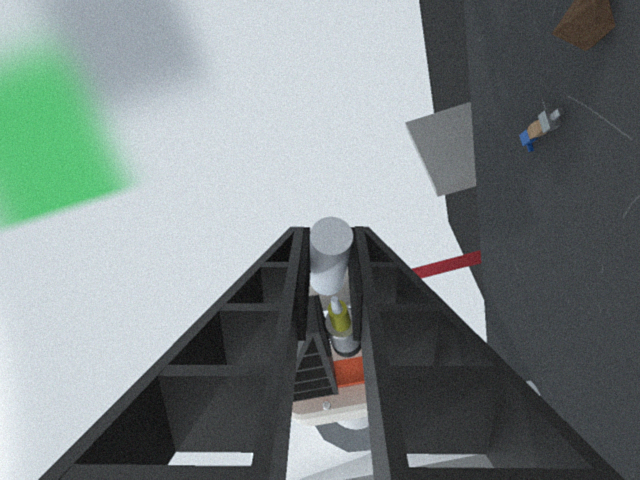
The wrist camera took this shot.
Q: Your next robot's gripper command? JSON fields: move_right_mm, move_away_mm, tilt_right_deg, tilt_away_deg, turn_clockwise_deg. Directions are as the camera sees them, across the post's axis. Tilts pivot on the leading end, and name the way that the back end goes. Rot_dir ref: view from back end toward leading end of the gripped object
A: {"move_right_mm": 0.4, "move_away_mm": -6.2, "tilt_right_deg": -8, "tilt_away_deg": 5, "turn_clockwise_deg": 0}
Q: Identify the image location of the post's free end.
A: (334, 299)
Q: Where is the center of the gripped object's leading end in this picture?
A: (327, 279)
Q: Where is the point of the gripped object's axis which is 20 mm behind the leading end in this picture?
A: (329, 256)
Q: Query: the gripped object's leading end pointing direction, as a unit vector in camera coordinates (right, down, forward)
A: [-0.02, 0.43, 0.90]
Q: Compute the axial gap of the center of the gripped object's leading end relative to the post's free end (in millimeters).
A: 3.5
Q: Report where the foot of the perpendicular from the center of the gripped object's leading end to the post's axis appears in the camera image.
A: (333, 295)
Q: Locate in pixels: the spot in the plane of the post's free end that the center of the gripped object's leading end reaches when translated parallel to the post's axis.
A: (328, 283)
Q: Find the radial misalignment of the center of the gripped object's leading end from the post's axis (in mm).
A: 6.2
